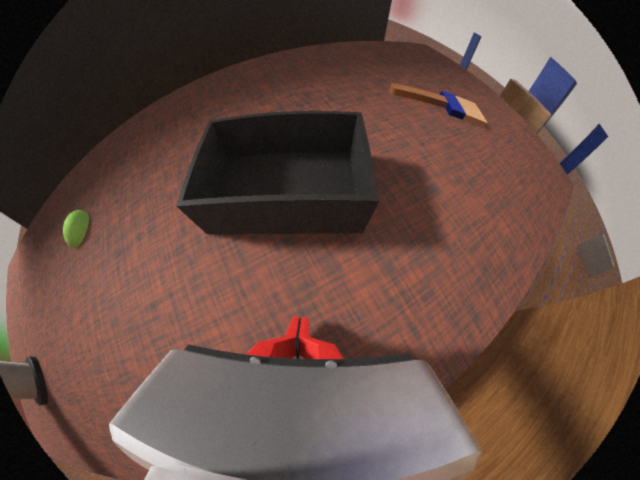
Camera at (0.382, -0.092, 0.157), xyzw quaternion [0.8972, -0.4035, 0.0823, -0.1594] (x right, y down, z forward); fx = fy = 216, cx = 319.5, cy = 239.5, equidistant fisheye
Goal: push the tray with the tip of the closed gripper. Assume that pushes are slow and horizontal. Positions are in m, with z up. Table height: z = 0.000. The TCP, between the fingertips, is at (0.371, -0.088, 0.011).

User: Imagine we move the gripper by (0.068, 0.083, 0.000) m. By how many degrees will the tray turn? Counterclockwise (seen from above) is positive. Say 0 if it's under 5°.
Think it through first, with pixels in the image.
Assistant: The push goes from (300, 326) to (283, 188).
In the image, it goes mostly up.
The center of mass is at (281, 174). Projected to the push's height, it's at (282, 180).
The push's line passes through the center of mass.
Pushing up, through the center of mass, slides it with almost no turn.
Answer: 0

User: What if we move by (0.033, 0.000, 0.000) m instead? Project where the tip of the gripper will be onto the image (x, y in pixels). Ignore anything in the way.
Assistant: (333, 289)

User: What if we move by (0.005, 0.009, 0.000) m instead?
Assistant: (295, 311)

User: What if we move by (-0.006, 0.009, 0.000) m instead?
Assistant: (284, 322)

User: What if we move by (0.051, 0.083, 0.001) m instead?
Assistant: (268, 202)
